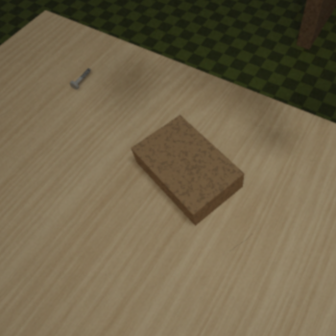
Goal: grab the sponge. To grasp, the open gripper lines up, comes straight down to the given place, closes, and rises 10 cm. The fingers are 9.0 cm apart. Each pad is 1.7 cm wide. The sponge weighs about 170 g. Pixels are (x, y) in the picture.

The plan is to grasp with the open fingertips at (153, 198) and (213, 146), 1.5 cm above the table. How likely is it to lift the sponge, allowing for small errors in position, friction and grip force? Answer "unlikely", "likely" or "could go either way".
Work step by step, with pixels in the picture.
Way in: clear.
The fingers overlap it by 1.4 cm from their tips.
Width at the pads: 6.9 cm
Once gripped, the pads press on it head-on.
Weight: about 170 g
Center of mass: (187, 167), 0.2 cm horizontally from the middle of where it's gripped
The pads can hold that.
Answer: likely
